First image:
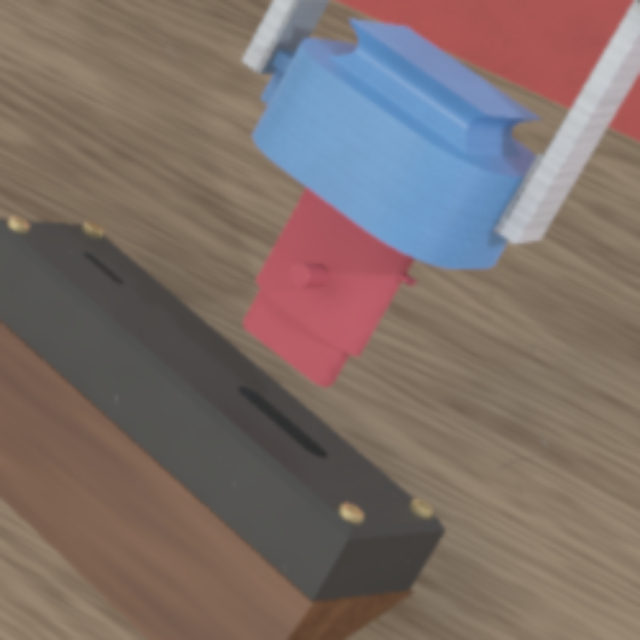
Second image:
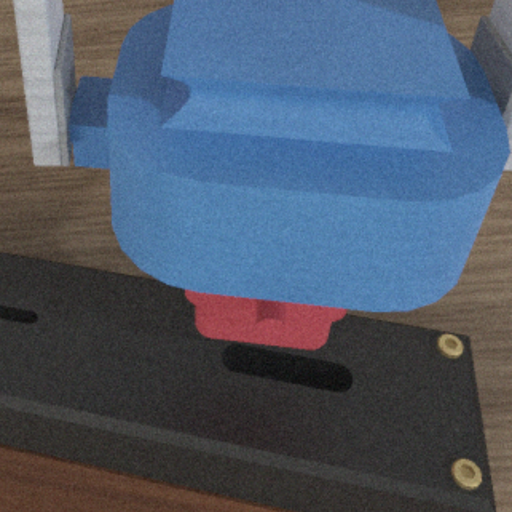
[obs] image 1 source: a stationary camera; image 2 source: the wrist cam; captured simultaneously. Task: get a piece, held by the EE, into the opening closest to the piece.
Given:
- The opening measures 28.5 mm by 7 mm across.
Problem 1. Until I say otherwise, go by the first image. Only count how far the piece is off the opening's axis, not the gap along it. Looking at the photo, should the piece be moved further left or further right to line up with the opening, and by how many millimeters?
Further right, 7 mm

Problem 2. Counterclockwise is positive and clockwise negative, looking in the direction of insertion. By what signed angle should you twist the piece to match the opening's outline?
-5°

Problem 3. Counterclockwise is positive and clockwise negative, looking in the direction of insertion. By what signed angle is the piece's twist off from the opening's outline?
+5°

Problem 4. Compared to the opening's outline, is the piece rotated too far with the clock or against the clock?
against

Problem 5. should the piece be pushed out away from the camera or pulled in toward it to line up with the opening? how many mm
pulled in toward the camera, 2 mm

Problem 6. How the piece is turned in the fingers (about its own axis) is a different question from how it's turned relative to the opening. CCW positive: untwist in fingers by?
+7°

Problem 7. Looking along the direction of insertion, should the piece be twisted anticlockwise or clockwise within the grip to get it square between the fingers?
anticlockwise

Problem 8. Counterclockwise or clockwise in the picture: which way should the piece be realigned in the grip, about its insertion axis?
counterclockwise
